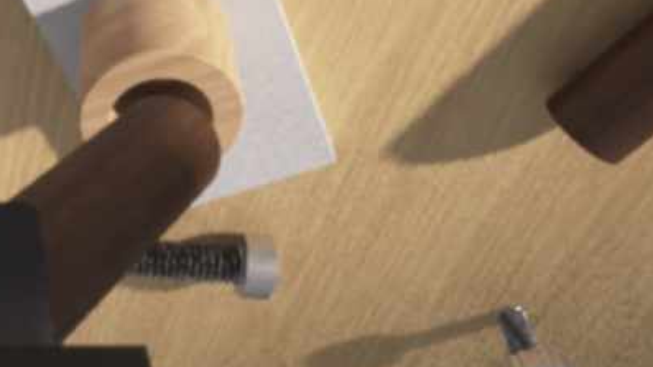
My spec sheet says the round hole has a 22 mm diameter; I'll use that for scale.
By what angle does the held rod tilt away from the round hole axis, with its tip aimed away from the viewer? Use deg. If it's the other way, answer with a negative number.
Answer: 20
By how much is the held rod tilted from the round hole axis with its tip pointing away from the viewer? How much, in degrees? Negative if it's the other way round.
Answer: 20
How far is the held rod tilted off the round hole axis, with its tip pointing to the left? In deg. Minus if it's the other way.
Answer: -24
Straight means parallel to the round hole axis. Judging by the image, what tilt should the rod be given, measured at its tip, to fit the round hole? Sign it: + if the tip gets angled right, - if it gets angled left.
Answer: -24°
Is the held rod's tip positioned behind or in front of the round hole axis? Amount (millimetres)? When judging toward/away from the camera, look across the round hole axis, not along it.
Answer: in front, 5 mm
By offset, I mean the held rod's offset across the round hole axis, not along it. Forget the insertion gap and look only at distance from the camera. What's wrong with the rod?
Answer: Too close to the camera.
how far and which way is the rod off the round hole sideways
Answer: 1 mm right
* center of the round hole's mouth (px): (160, 120)
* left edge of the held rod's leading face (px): (116, 146)
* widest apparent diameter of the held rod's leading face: 111 px
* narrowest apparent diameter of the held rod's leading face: 97 px
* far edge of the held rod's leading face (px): (164, 198)
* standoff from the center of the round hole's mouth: 16 mm
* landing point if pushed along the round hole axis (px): (162, 99)
